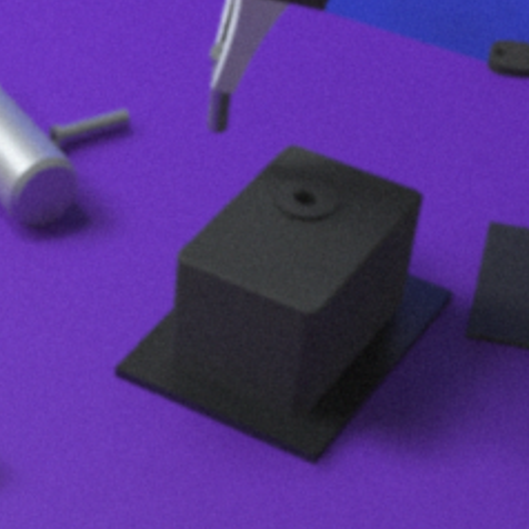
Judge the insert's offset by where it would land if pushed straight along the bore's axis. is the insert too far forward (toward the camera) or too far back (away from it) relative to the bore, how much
too far back, 17.7 mm

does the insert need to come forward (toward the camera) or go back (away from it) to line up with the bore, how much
forward, 17.7 mm

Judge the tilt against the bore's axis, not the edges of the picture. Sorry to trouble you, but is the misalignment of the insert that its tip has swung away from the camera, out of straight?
Yes

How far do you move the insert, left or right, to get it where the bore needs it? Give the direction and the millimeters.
27.8 mm right

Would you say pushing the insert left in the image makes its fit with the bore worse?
Yes

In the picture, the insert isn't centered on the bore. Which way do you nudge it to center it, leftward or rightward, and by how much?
Rightward, 27.8 mm
